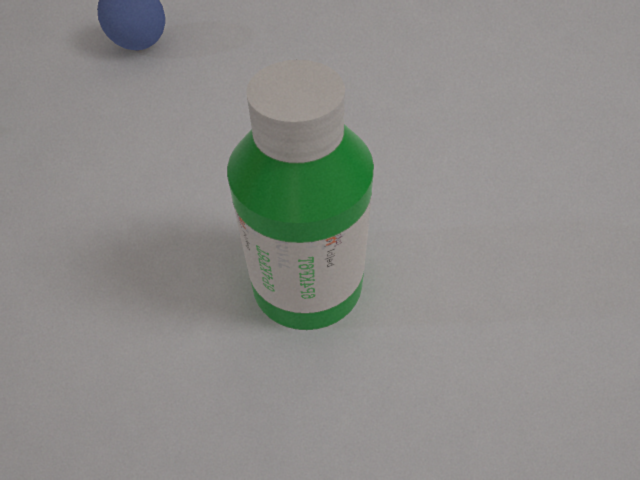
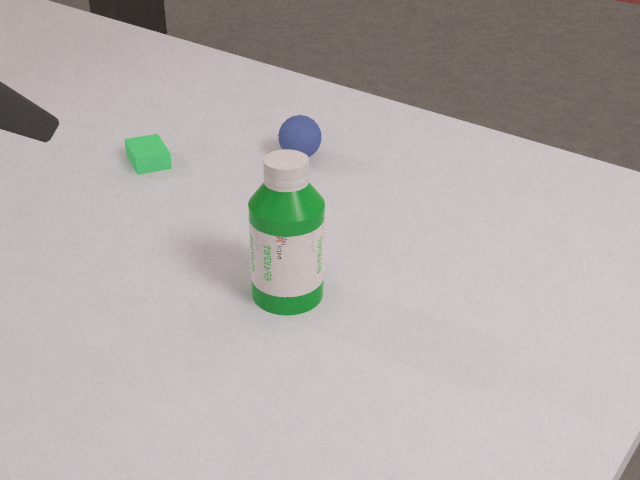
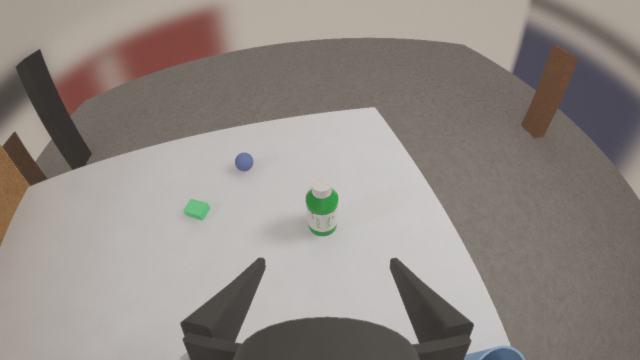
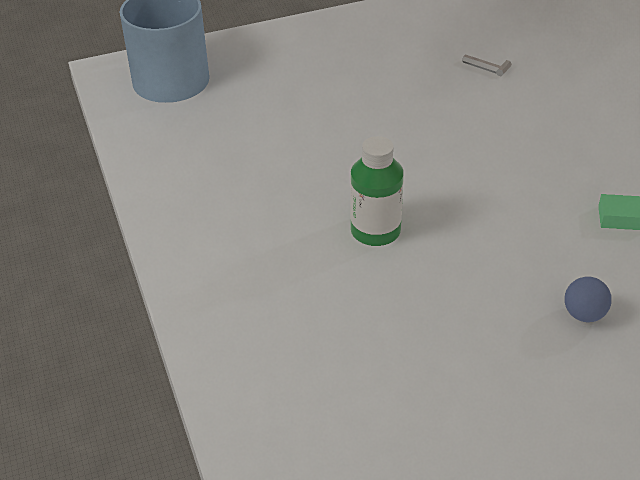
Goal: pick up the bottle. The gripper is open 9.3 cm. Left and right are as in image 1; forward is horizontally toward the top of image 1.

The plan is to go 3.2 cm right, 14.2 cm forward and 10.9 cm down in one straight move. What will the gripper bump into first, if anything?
Nothing
